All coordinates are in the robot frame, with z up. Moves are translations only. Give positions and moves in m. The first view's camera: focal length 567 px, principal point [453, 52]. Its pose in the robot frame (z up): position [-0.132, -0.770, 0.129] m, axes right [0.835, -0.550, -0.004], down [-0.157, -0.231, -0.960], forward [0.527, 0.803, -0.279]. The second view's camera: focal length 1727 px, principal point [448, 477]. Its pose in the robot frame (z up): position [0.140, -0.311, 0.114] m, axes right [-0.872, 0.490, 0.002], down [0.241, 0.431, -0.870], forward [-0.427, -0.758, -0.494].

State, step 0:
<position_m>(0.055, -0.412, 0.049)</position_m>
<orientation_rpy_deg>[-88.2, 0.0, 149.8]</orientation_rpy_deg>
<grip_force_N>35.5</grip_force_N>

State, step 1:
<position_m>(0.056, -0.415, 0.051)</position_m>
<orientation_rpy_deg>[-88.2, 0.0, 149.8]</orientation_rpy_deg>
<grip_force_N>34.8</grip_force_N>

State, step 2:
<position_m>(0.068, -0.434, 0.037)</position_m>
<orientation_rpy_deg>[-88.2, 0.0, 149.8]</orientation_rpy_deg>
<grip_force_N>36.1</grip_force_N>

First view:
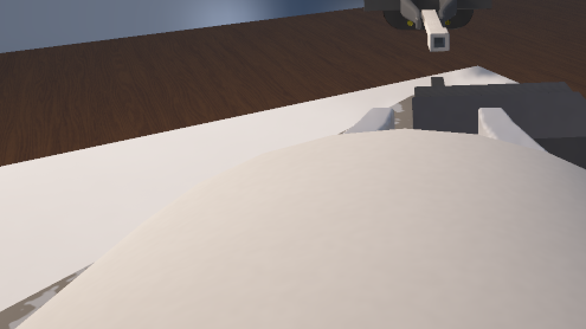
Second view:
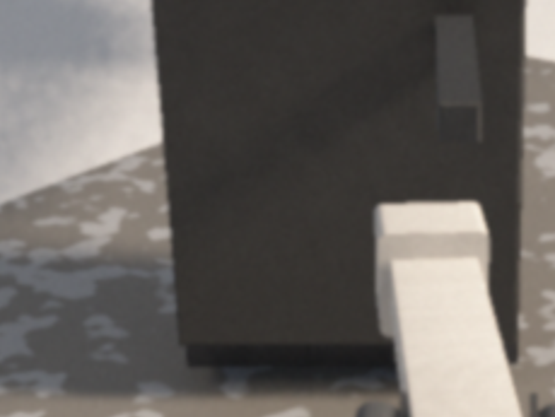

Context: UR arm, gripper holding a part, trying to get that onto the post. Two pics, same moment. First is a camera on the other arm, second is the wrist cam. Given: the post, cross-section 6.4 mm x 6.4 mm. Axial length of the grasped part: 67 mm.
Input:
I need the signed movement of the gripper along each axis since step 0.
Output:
(0.013, -0.022, -0.012)
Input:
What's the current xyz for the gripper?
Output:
(0.068, -0.434, 0.037)
